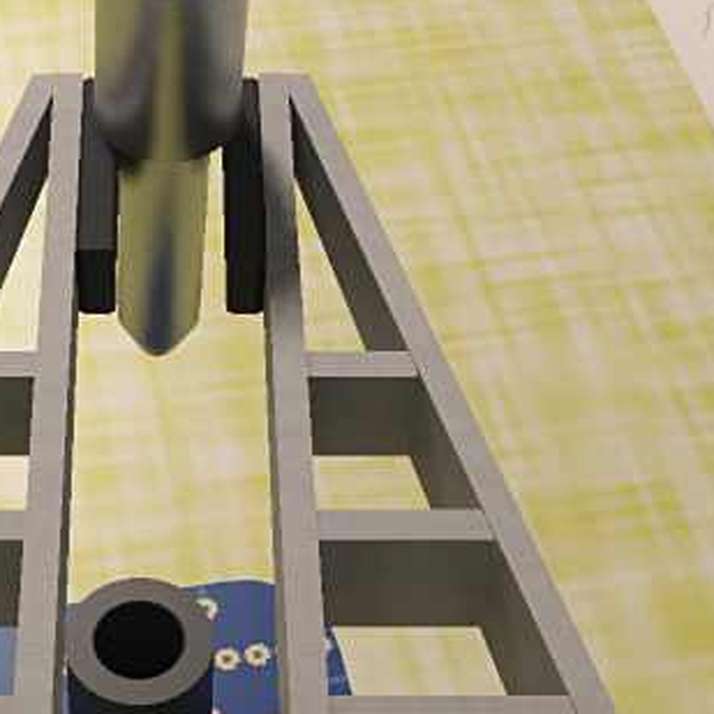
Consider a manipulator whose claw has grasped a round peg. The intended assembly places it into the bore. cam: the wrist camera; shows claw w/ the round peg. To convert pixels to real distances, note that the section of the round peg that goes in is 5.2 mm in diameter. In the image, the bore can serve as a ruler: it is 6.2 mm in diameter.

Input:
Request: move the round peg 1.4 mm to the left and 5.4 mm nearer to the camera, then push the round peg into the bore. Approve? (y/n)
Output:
No. Tilt the round peg's rear end 3 degrees further from the camera, pivoting on its tip. Then make that move, and guide it straight in.
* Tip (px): (156, 342)
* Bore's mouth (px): (139, 639)
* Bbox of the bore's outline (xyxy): [94, 602, 183, 678]
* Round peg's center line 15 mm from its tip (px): (164, 177)
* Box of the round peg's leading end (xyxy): [139, 329, 174, 356]
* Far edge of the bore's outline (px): (138, 602)
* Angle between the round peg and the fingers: 87 degrees
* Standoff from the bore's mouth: 24.4 mm
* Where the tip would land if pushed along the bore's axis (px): (158, 574)
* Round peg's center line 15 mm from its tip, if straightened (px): (155, 169)
